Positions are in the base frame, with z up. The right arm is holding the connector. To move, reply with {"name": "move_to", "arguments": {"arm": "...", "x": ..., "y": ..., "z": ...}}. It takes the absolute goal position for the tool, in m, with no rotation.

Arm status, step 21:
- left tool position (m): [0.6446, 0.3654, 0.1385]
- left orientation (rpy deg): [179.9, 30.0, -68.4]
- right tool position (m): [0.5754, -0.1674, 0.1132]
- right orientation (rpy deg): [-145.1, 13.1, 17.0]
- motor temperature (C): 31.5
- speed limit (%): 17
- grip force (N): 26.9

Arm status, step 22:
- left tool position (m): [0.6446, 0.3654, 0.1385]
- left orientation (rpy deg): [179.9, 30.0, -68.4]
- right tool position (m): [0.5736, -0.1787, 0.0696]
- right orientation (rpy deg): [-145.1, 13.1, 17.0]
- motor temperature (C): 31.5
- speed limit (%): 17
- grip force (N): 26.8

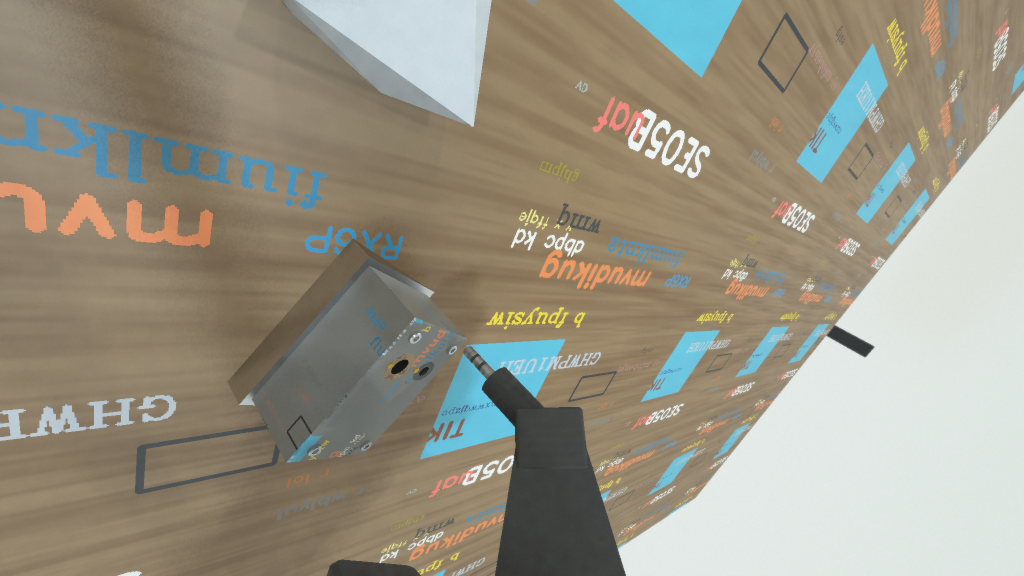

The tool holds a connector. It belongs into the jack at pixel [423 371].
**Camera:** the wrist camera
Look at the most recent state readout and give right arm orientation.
[-145.1, 13.1, 17.0]
